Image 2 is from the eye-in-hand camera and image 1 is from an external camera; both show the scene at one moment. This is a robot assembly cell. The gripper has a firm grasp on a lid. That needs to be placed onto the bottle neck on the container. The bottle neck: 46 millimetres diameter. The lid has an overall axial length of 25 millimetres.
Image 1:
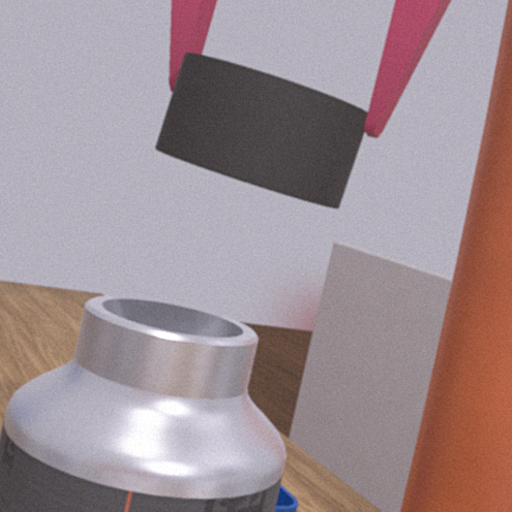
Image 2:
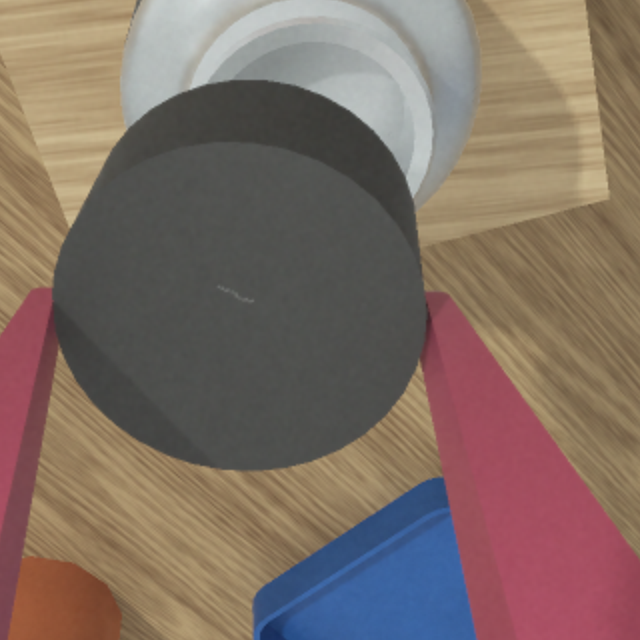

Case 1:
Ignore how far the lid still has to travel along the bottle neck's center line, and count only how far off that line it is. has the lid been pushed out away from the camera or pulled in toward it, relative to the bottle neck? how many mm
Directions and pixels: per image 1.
pulled in toward the camera, 3.6 mm
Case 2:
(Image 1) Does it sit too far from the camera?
No.
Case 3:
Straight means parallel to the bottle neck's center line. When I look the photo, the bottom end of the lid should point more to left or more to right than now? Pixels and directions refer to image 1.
right
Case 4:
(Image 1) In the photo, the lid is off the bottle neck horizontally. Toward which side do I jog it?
The left side
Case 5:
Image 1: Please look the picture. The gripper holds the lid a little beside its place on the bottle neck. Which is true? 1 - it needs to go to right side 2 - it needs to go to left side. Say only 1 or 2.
2
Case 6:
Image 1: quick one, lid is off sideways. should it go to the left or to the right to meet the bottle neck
to the left
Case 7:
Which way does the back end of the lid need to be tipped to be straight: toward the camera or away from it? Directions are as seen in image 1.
The back end needs to be tipped away from the camera.
